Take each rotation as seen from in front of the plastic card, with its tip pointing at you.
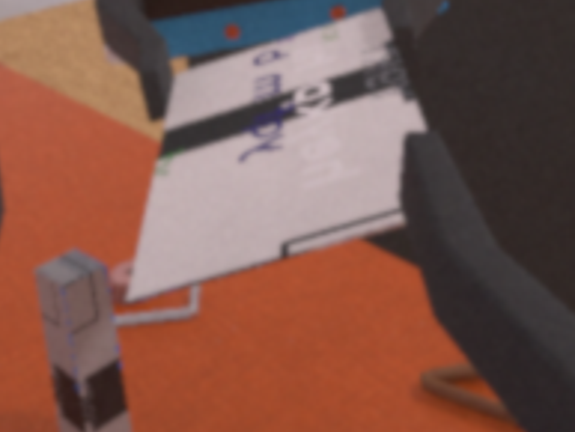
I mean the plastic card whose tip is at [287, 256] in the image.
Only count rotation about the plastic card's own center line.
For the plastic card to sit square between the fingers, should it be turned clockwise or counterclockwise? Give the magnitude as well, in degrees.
Clockwise, 9°
